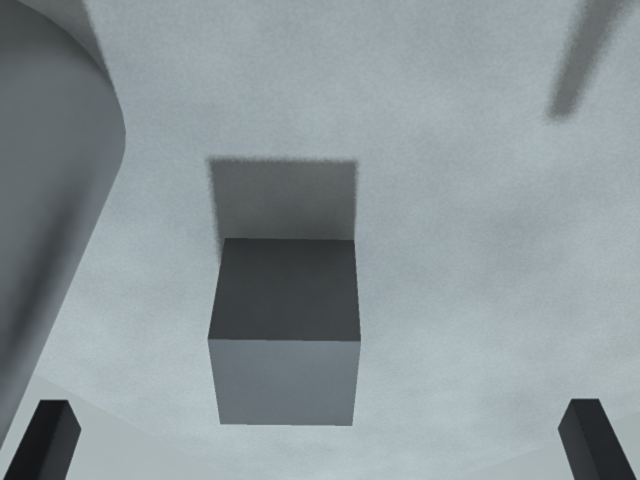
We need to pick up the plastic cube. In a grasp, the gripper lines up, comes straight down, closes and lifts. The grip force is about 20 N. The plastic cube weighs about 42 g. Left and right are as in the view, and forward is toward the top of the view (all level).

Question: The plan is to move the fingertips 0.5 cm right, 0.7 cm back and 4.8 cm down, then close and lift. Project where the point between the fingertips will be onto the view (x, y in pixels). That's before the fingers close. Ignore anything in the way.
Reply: [336, 275]

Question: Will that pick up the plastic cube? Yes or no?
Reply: Yes
